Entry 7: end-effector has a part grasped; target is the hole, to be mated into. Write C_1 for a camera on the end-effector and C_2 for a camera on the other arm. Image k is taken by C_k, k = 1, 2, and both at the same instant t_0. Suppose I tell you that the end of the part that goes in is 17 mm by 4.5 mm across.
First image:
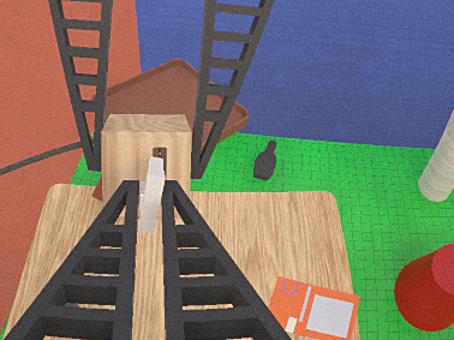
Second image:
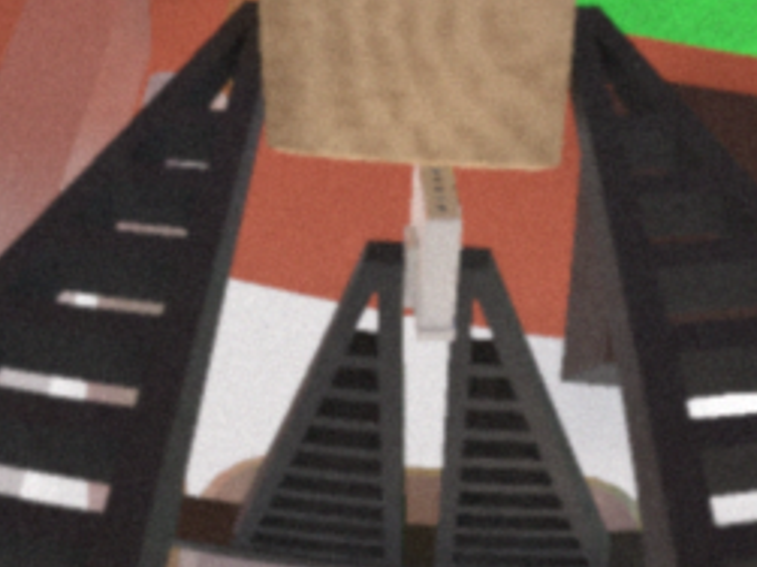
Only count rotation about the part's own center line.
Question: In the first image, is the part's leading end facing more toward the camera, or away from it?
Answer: Away
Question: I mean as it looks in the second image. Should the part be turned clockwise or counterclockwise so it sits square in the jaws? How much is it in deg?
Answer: 10° clockwise
